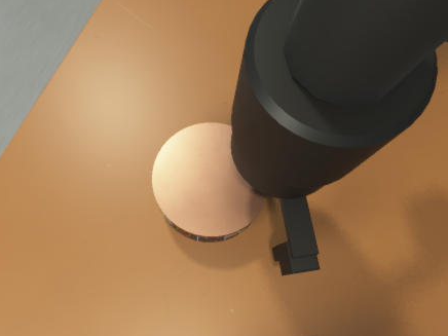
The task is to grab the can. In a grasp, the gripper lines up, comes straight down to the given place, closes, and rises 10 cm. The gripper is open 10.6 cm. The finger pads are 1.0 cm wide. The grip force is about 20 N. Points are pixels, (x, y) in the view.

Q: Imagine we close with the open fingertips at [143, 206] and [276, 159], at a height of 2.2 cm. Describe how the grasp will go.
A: It's held firmly, and lifts cleanly.
